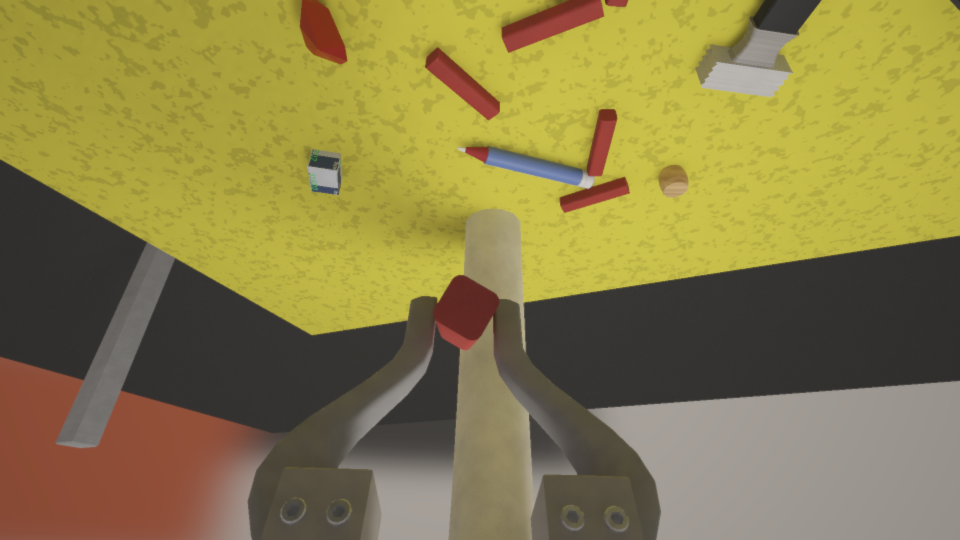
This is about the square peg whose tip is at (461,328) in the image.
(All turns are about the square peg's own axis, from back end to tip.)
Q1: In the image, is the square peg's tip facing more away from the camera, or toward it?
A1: Away
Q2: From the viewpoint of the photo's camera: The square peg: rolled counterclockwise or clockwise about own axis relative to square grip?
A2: Clockwise
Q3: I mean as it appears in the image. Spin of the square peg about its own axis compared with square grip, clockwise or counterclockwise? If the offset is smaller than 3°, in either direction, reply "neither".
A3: Clockwise
